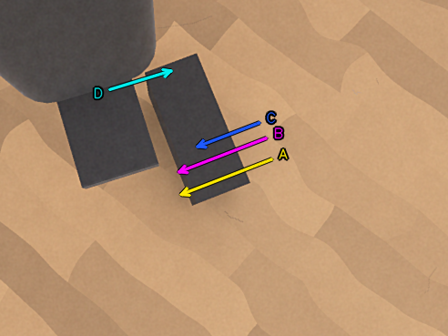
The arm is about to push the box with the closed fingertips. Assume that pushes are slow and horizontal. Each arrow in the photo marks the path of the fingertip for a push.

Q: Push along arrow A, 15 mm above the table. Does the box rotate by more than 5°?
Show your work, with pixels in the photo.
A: The push goes from (271, 159) to (181, 194).
In the photo, it goes mostly left.
The center of mass is at (194, 134).
The push's line passes below the center of mass.
Pushing left, below the center of mass, turns it clockwise.
Answer: Yes
